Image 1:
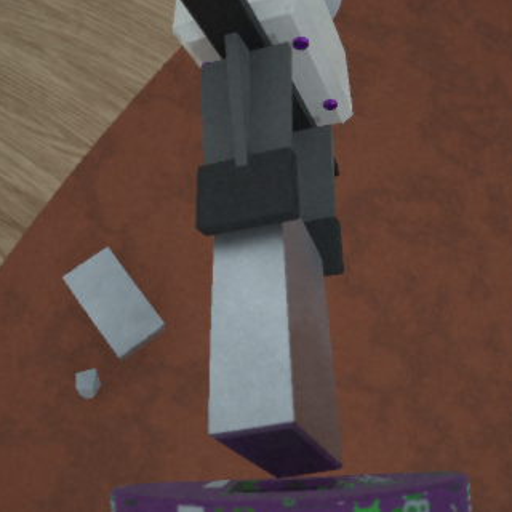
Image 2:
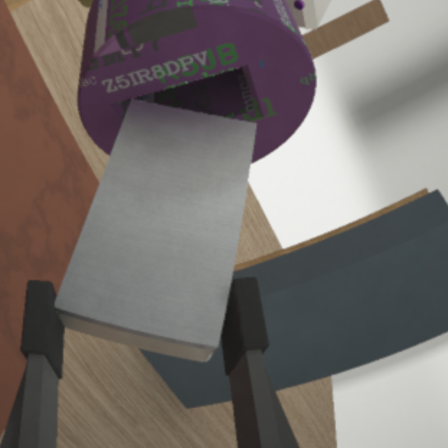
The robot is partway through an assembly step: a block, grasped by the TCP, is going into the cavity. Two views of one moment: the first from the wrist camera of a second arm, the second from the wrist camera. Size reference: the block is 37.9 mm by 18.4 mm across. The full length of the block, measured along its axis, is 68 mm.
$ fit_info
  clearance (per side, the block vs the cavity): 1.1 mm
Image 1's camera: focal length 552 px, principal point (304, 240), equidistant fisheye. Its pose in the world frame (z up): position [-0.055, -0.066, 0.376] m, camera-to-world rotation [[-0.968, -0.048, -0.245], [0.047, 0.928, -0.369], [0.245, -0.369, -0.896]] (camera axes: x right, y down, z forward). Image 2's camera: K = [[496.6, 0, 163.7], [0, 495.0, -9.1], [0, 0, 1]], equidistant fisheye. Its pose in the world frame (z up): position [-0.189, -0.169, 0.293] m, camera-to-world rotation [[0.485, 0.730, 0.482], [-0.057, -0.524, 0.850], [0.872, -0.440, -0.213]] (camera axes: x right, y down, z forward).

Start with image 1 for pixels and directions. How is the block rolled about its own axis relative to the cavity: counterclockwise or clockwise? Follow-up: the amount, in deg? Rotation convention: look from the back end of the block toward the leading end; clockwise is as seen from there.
21° clockwise
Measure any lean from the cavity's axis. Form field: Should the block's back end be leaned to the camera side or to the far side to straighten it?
The back end should be leaned 17° to the camera side.
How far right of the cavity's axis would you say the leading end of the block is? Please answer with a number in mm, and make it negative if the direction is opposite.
-0.6
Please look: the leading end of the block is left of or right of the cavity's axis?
left
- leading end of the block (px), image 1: (283, 456)
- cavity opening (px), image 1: (287, 484)
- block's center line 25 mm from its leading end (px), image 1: (278, 360)
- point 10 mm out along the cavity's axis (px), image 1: (285, 441)
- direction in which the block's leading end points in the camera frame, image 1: [0.07, 0.77, -0.63]
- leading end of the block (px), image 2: (191, 127)
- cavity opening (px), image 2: (189, 111)
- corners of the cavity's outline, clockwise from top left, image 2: (118, 106), (242, 71), (256, 114), (141, 145)
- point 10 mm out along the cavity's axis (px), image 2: (192, 134)
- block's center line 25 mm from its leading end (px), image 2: (174, 195)
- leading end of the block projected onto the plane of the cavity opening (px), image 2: (189, 112)
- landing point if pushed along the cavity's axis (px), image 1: (284, 485)
